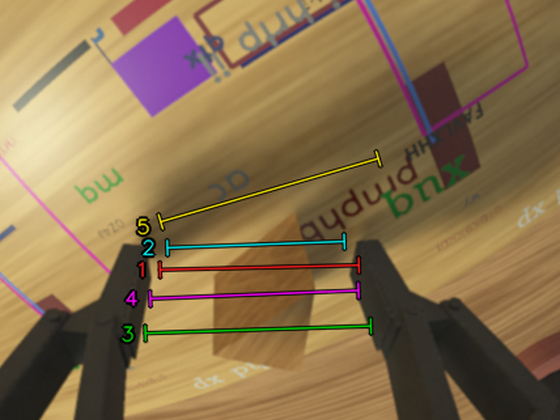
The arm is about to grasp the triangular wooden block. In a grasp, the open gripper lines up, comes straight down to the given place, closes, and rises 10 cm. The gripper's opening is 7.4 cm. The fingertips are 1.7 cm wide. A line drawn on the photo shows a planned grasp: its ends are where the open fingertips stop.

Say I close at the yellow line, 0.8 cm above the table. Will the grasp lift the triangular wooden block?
No.
